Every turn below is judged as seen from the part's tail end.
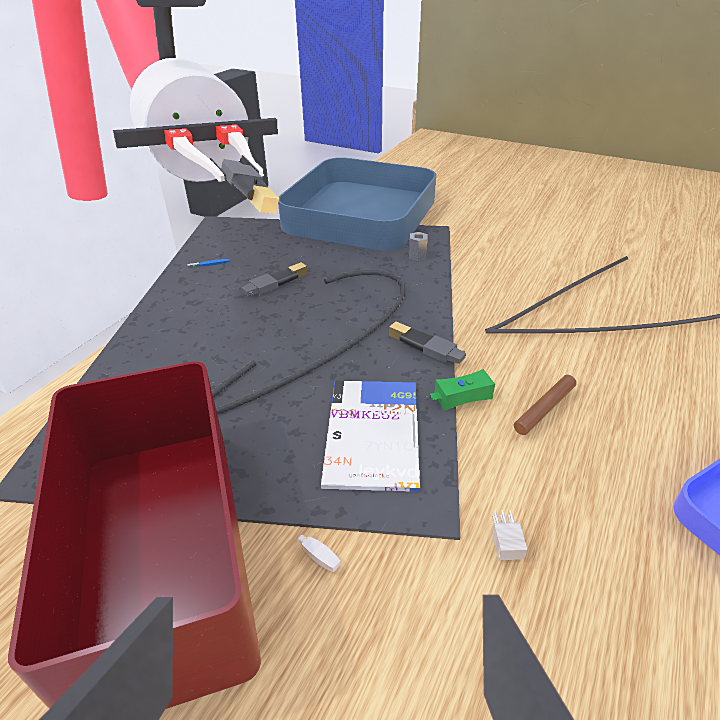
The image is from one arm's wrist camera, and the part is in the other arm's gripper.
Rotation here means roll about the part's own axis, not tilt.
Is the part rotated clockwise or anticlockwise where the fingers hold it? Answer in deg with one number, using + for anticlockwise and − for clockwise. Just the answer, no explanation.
15

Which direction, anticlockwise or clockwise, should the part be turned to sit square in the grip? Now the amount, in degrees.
clockwise, 15 degrees
